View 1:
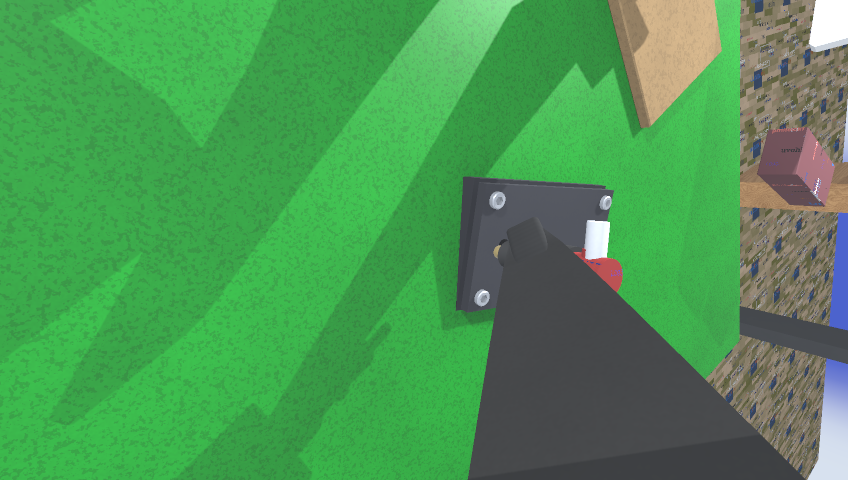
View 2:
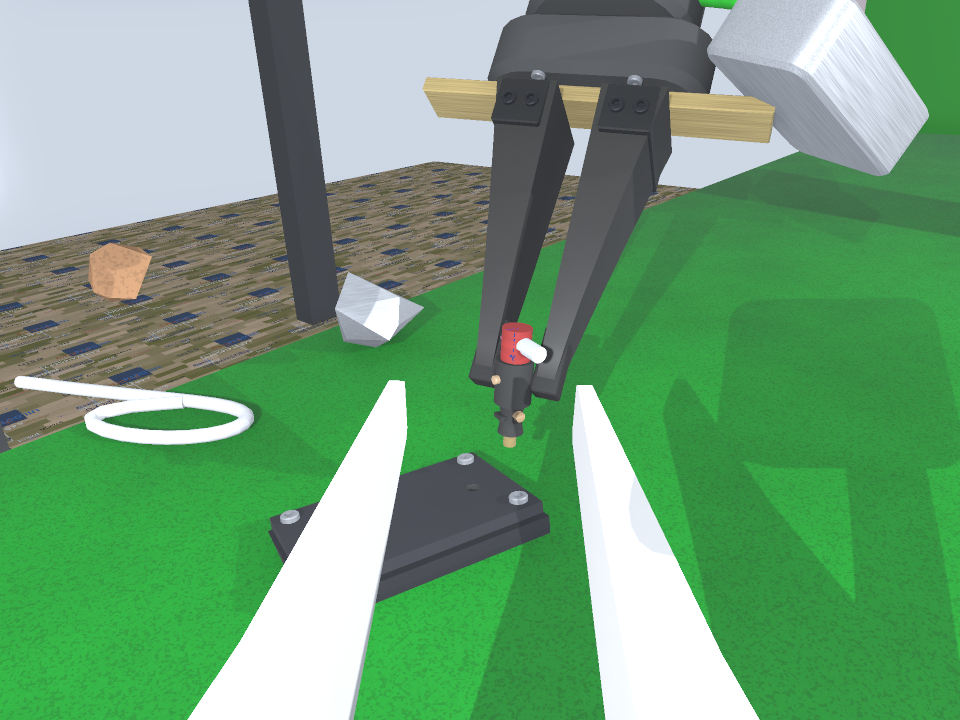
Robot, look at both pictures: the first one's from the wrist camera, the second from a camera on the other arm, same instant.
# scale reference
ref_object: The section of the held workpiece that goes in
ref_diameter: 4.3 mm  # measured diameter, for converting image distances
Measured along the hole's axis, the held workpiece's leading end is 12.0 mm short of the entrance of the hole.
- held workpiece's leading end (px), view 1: (498, 251)
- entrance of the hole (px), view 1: (503, 245)
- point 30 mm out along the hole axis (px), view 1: (570, 271)
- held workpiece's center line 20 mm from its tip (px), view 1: (542, 262)
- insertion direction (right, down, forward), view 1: [-0.54, -0.26, 0.80]
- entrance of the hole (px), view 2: (473, 487)
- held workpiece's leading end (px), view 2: (509, 444)
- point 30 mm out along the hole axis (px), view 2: (463, 404)
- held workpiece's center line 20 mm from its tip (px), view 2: (513, 390)
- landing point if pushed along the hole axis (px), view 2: (512, 476)
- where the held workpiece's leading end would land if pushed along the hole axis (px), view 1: (475, 242)
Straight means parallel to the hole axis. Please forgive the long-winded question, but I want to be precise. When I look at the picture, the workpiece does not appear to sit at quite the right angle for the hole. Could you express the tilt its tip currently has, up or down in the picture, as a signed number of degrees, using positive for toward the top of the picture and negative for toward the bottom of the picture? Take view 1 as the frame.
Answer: -6°
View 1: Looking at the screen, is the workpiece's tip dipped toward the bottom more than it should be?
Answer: Yes
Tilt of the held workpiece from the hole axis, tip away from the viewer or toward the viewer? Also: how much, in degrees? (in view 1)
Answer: 8 deg away
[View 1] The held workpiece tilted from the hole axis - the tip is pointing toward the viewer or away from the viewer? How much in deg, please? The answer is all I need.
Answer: 8 deg away
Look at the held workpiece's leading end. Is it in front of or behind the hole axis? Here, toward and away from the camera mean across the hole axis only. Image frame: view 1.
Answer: in front
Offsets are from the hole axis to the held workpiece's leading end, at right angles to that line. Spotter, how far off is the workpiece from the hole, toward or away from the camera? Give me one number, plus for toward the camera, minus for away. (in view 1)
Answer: +14.1 mm
